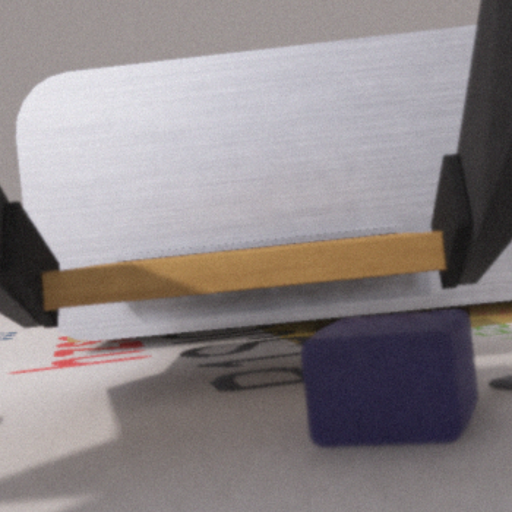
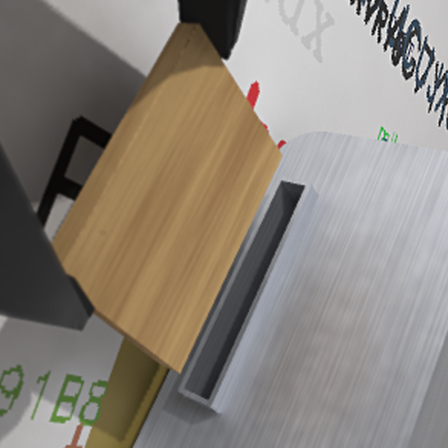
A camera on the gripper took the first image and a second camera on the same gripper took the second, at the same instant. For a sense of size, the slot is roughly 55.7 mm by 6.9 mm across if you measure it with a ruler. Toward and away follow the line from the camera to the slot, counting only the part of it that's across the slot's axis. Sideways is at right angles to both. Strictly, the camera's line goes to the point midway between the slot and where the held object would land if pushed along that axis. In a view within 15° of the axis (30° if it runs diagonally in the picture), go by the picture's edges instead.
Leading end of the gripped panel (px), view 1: [255, 262]
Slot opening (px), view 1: [258, 264]
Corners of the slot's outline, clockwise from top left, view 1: [117, 261], [398, 232], [402, 267], [120, 295]
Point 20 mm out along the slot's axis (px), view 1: [253, 267]
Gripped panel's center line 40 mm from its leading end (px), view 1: [243, 269]
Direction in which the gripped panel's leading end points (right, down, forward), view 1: [0.06, 0.00, 1.00]
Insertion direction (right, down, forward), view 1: [0.07, 0.00, 1.00]
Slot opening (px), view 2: [247, 282]
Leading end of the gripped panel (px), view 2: [225, 255]
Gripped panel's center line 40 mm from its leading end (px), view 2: [139, 159]
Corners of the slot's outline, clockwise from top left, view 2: [281, 180], [305, 185], [208, 400], [183, 388]
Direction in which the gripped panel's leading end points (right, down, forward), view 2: [0.48, 0.55, 0.68]
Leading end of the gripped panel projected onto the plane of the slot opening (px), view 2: [250, 284]
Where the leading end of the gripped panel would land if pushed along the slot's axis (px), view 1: [258, 260]
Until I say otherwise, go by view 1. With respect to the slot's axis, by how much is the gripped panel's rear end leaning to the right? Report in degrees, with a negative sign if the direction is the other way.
0
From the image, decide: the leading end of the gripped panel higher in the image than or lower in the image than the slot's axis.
Higher
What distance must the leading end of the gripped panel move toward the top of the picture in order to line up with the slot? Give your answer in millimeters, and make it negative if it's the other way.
-0.8
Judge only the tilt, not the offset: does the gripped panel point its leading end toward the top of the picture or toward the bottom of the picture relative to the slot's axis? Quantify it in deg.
0°
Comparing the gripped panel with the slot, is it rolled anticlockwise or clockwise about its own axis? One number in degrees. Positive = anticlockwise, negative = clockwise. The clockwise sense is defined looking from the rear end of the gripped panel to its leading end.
0
